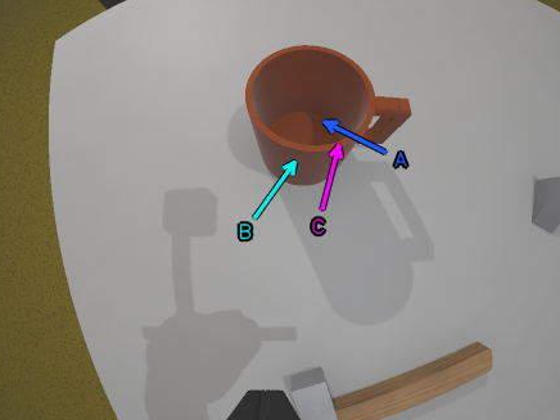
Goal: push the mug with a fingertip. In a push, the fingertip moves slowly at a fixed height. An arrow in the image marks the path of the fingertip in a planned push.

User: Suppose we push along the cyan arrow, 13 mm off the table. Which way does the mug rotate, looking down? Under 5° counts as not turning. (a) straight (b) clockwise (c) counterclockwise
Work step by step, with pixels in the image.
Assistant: The push goes from (255, 217) to (294, 162).
In the image, it goes mostly up.
The center of mass is at (314, 127). Projected to the push's height, it's at (311, 140).
The push's line passes through the center of mass.
Pushing up, through the center of mass, slides it with almost no turn.
Answer: a
